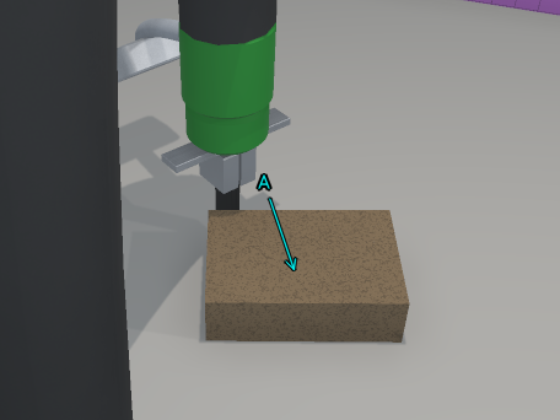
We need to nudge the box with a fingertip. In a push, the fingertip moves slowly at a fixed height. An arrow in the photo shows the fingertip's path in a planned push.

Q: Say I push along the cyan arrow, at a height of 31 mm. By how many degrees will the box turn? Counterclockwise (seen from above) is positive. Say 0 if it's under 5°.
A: 12
